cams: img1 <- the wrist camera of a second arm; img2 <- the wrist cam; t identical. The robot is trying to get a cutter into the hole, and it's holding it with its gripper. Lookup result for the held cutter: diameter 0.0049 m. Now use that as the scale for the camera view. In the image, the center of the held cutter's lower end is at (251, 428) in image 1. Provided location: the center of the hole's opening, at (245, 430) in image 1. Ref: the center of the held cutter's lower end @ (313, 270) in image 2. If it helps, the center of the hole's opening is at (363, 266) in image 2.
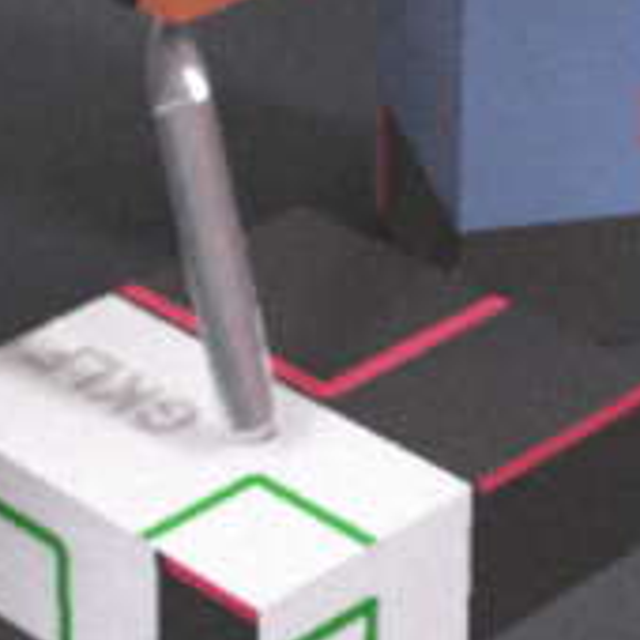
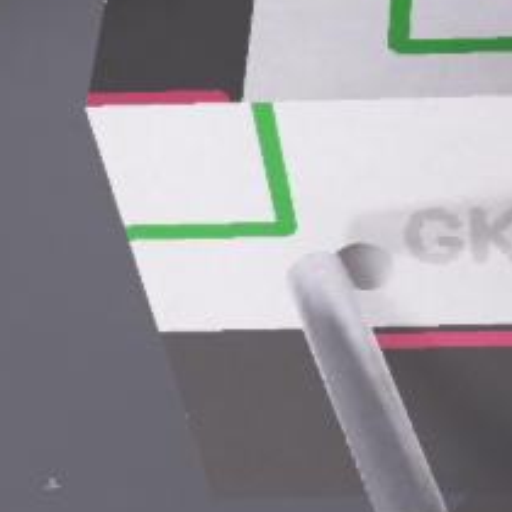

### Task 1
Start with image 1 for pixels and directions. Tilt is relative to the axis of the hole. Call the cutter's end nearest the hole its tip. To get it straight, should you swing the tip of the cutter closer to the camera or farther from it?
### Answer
farther
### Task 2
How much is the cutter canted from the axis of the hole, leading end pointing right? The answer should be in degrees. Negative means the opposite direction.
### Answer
11
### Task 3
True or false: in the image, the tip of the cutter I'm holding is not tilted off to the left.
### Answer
True
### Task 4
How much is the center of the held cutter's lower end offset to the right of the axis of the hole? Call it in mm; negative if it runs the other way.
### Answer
0
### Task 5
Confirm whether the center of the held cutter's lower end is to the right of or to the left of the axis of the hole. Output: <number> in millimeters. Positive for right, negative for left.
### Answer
0
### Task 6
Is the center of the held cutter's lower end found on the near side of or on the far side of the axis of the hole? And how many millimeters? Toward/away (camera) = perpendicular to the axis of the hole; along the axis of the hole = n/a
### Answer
4 mm to the near side
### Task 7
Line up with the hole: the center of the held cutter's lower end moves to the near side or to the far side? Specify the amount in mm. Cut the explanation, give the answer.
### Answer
4 mm to the far side
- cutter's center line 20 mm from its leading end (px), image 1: (199, 186)
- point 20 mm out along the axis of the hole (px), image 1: (243, 213)
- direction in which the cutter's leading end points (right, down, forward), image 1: [0.21, 0.97, 0.13]
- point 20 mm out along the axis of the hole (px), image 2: (351, 463)
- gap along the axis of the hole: 3 mm
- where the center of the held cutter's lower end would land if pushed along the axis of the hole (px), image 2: (315, 243)
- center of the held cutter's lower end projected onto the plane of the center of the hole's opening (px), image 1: (252, 459)
